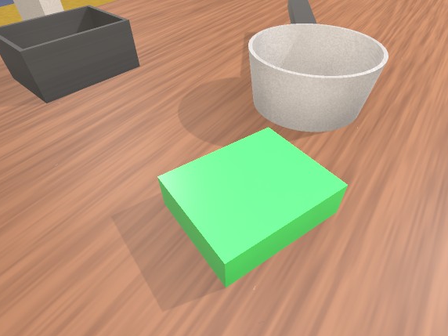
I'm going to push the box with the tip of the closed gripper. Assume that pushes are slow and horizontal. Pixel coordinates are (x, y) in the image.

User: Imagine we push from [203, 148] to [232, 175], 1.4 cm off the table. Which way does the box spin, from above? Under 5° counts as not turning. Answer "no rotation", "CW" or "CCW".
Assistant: no rotation
